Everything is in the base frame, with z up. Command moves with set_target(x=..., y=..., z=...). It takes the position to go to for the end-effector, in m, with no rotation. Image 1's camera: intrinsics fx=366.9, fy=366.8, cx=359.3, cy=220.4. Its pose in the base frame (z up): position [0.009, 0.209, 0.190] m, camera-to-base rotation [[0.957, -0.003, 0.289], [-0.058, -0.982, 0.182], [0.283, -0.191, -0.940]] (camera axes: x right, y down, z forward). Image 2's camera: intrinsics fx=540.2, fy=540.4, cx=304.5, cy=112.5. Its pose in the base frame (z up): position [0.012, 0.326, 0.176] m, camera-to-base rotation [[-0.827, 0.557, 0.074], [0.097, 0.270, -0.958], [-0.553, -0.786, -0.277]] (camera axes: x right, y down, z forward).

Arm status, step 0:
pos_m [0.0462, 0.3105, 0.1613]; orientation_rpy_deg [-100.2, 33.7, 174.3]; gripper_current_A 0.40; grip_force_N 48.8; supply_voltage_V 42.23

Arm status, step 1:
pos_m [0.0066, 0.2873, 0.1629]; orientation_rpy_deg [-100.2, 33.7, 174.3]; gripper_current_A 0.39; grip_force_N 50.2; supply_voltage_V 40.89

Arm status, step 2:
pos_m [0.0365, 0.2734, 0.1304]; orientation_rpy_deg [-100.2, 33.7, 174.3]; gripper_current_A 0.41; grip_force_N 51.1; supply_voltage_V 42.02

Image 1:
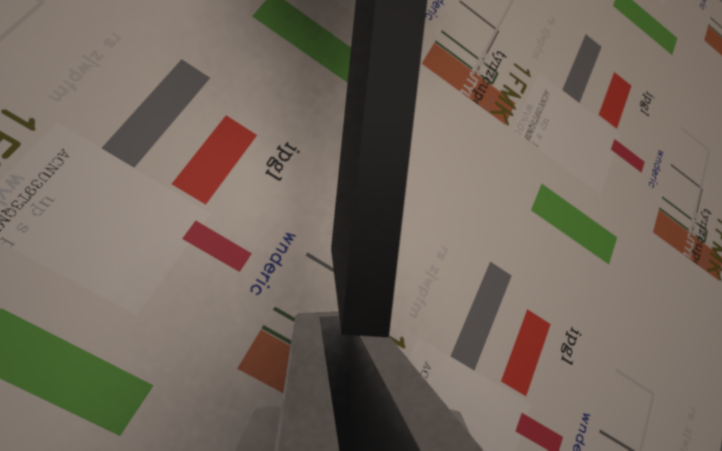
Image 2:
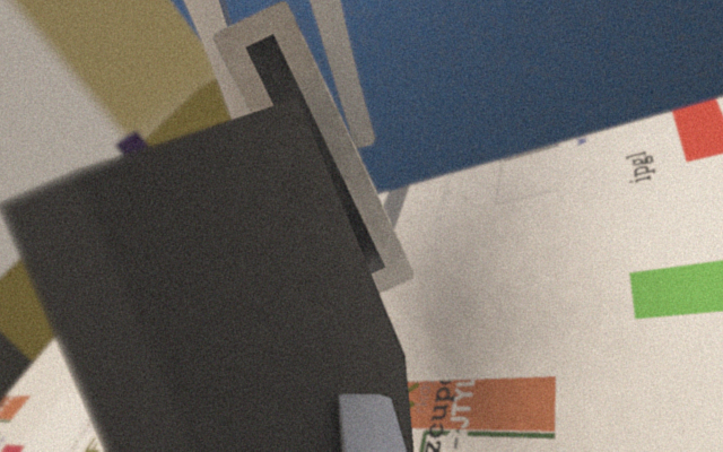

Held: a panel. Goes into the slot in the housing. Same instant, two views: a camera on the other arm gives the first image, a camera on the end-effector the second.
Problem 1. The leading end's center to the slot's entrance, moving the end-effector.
set_target(x=0.0326, y=0.2590, z=0.1426)
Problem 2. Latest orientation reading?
[-100.2, 33.7, 174.3]
